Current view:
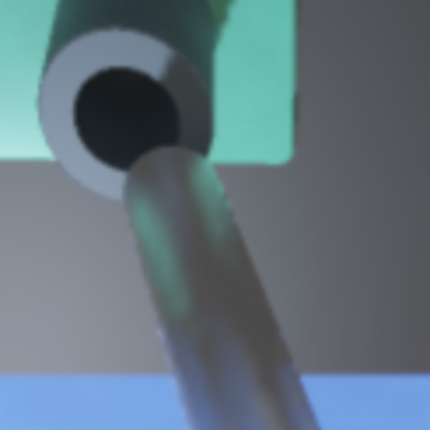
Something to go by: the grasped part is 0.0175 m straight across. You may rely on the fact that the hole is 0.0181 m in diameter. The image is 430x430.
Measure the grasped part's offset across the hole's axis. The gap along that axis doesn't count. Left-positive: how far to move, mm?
8.7 mm
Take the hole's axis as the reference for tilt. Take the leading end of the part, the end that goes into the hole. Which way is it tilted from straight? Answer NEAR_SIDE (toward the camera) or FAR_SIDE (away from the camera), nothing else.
FAR_SIDE
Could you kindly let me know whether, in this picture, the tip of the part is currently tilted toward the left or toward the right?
The tip is tilted toward the left.
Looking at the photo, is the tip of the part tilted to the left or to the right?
To the left.
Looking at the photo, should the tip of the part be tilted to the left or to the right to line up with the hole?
To the right.
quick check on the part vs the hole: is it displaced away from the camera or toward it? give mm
away from the camera, 8.9 mm
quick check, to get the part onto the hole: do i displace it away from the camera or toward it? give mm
toward the camera, 8.9 mm
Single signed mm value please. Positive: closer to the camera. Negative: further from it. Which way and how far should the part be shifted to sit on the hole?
8.9
